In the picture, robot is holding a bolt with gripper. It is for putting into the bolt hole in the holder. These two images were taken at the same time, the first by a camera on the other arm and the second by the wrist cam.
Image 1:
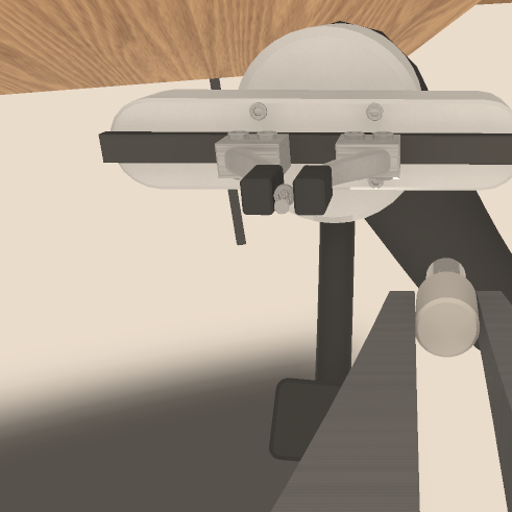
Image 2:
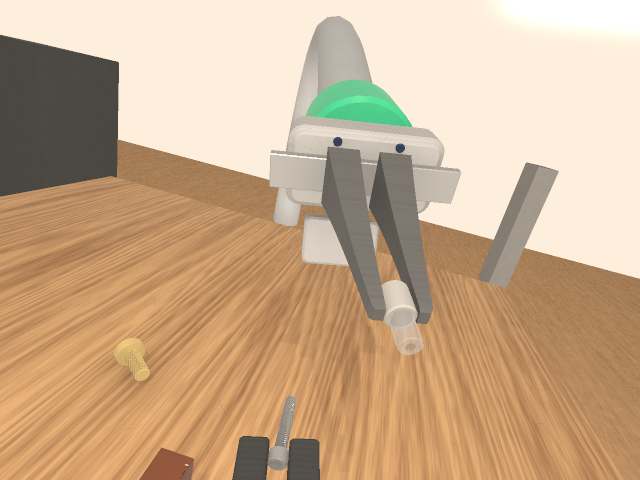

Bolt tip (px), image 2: (291, 399)
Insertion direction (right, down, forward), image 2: [-0.05, -0.54, 0.84]
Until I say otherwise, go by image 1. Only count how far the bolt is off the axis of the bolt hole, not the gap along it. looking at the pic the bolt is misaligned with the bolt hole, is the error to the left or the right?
to the left
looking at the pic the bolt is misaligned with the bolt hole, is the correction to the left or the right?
to the right
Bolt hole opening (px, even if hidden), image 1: (445, 275)
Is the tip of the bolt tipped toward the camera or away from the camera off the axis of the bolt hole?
Toward
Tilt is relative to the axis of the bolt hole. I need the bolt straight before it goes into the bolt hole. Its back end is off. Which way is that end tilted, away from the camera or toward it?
Away from the camera.
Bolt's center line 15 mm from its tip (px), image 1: (284, 195)
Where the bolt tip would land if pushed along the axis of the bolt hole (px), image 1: (269, 221)
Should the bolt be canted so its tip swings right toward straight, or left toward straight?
Left
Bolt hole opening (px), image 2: (410, 347)
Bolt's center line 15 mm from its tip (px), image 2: (279, 454)
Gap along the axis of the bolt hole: 10 mm
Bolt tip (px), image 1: (281, 207)
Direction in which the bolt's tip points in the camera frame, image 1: [0.14, 0.31, -0.94]
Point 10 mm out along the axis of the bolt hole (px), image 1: (445, 258)
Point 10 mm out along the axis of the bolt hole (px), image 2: (420, 377)
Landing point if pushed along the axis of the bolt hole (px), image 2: (292, 367)
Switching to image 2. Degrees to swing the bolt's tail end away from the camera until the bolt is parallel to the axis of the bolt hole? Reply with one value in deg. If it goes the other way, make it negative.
8
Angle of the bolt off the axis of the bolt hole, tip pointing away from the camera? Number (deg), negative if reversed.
8
